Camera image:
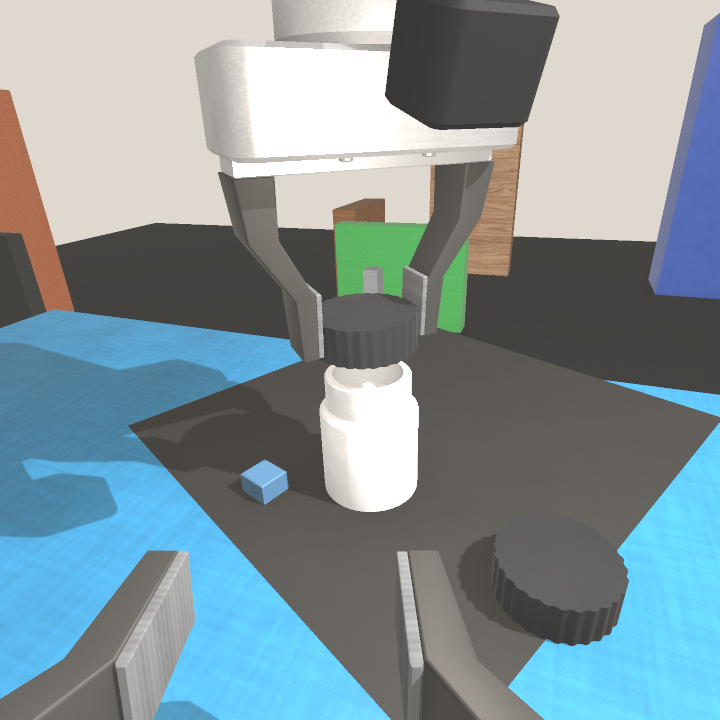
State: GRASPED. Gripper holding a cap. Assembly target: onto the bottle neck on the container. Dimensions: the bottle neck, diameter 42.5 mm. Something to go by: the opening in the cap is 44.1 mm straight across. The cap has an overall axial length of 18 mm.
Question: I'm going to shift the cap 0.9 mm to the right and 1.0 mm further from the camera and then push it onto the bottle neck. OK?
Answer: Yes. It's already straight, so go ahead.

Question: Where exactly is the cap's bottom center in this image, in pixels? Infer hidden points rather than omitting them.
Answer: [365, 345]

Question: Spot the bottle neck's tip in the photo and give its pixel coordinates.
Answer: [367, 371]

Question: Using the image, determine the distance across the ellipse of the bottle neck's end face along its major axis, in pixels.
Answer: 84 px

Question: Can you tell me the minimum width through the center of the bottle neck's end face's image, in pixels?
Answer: 37 px

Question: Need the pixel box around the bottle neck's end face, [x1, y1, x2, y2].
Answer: [325, 354, 409, 391]

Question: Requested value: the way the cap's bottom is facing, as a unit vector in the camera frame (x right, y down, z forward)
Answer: [0.05, 0.89, 0.45]

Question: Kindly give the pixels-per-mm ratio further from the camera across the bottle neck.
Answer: 0.9

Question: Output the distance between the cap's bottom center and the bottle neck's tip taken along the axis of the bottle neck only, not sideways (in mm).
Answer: 14.4 mm

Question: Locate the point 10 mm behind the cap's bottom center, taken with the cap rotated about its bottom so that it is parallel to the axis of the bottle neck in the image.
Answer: [364, 325]

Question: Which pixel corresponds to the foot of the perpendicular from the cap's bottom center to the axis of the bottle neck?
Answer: [366, 344]

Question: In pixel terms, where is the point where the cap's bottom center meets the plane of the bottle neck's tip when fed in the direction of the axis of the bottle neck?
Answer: [366, 372]

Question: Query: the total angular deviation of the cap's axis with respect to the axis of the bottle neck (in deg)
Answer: 2°
